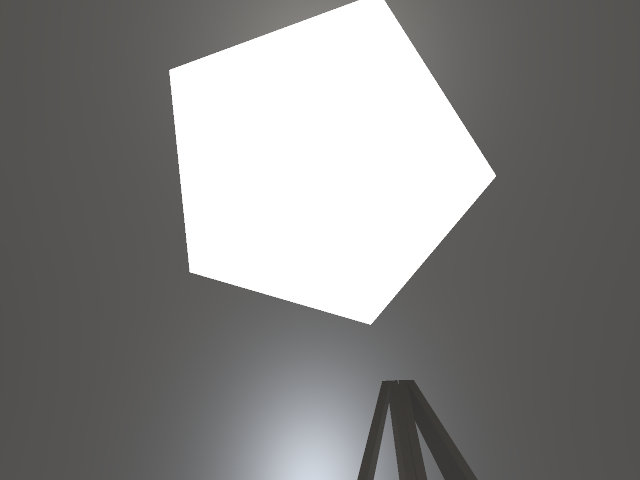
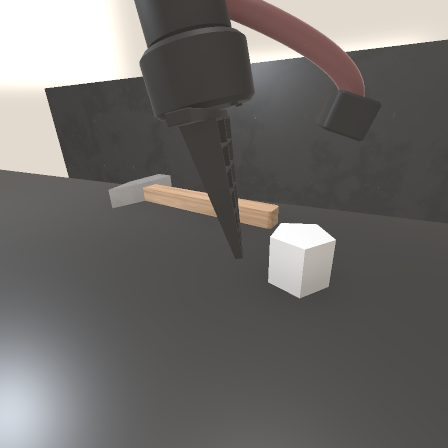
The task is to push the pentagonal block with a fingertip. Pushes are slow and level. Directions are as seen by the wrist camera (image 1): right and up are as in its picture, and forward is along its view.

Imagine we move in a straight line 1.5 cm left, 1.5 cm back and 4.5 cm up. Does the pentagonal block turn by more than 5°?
No

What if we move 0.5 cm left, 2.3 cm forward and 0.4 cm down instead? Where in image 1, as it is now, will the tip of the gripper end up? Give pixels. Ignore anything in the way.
[365, 380]

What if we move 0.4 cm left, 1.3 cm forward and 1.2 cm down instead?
[370, 425]
